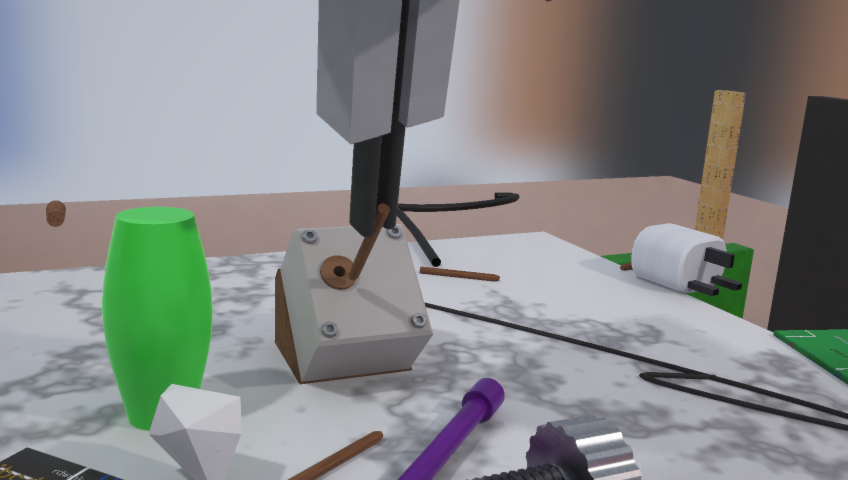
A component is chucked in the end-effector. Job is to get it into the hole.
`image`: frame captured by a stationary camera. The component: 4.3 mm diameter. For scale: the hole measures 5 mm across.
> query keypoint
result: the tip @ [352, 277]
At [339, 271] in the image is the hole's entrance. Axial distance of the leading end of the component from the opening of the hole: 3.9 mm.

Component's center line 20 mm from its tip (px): [364, 250]
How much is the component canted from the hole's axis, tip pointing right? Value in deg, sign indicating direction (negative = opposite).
0.0
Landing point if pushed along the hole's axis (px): [350, 282]
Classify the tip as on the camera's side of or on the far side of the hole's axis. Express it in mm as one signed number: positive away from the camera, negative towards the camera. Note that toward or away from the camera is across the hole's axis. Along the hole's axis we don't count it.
-2.9
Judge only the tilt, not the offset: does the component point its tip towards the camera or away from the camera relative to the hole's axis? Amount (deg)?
0.0°
